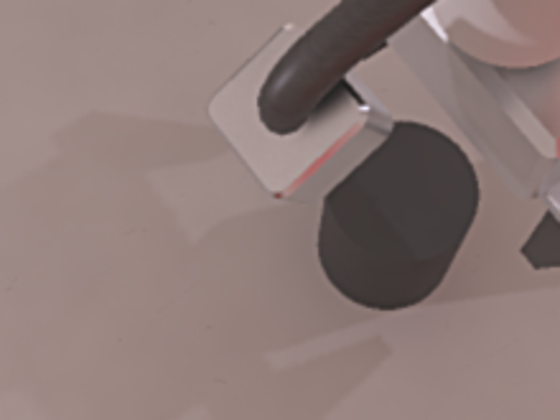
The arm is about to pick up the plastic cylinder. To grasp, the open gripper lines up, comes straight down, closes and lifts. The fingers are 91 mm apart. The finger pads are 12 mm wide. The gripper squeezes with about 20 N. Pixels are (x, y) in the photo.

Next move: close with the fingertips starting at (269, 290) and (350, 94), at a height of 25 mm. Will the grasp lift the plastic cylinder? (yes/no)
no
